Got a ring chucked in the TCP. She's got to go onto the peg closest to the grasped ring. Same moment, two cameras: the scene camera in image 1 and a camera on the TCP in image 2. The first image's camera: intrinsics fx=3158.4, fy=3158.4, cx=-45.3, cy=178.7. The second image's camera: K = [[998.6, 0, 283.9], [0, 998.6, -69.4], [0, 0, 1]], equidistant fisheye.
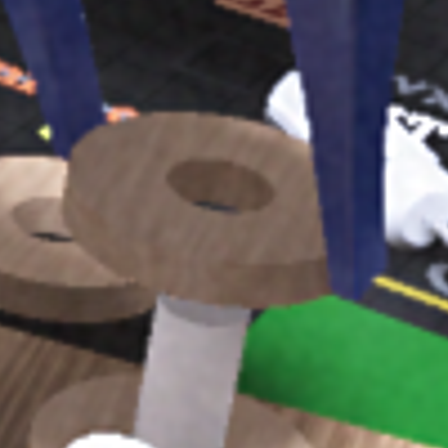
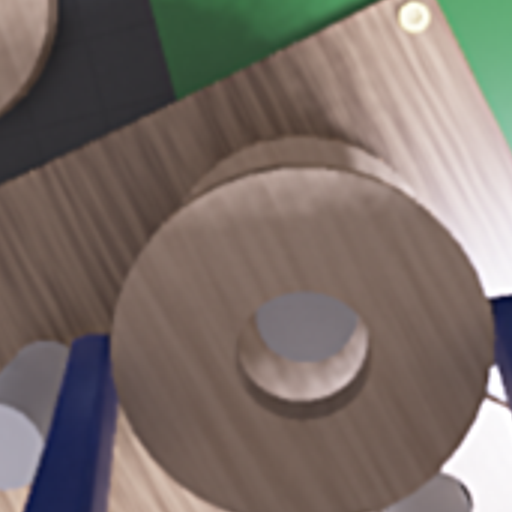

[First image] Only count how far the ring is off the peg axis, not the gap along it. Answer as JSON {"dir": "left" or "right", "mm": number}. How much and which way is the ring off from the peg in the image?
{"dir": "left", "mm": 1}
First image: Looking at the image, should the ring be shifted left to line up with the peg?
No
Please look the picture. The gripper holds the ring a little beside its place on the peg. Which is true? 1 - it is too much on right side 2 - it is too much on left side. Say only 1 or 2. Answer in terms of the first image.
2
